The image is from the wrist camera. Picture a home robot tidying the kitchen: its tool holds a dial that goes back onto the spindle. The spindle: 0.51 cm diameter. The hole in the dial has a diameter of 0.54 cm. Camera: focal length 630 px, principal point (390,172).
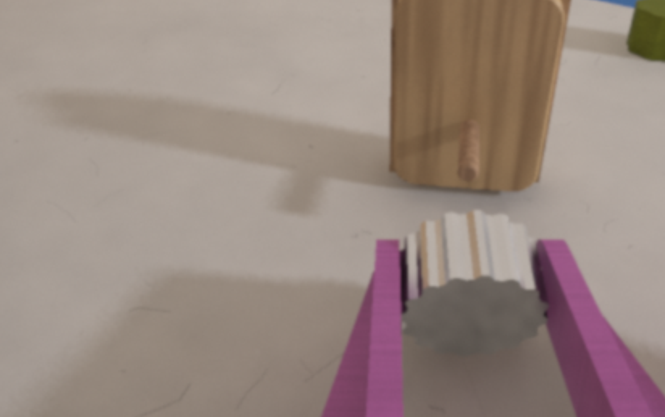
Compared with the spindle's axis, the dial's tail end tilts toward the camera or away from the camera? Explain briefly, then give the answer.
Leading end at (467,255)
10 mm back along its center line: (471,296)
If it were straight, that would be at (466,289)
The difference has a component of 7.2 px away from the camera
At about 3.71 px/mm, that's 7.2 / 3.71 = 1.9 mm
Its tail end leans asin(1.9 / 10) = 11° that way, so its leading end points toward the camera
=> away

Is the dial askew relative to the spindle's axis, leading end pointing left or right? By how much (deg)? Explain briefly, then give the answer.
Leading end at (467,255)
10 mm back along its center line: (471,296)
If it were straight, that would be at (466,289)
The difference has a component of 5.4 px right
At about 5.19 px/mm, that's 5.4 / 5.19 = 1.0 mm
Its tail end leans asin(1.0 / 10) = 6° that way, so its leading end points left
=> left, 6°

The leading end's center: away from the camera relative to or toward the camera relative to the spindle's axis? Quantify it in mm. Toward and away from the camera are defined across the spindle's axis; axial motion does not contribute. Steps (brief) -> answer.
Leading end at (467,255), spindle at (468,174)
Gap along the axis ≈ 27.0 mm
Pushed straight on, it lands at (468,180)
Its miss has a component of 6.1 px away from the camera
Scale that way ≈ 3.42 px/mm
Offset = 6.1 / 3.42 = 1.8 mm
=> away, 1.8 mm
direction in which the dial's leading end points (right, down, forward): [0.00, -0.71, 0.70]
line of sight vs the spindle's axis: 34°
